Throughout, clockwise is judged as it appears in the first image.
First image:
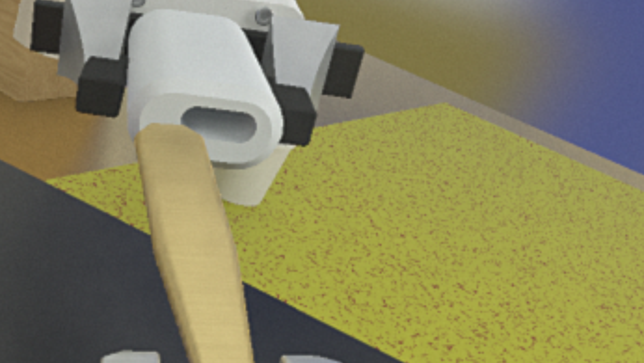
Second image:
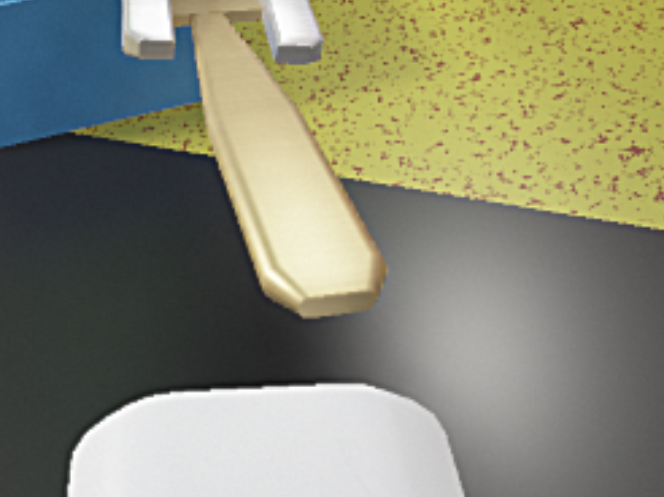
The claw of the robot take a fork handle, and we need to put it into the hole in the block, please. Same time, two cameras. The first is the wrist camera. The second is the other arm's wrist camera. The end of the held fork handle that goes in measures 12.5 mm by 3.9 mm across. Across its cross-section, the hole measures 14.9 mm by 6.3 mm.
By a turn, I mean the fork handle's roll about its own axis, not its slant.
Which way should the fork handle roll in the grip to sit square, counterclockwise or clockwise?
Counterclockwise
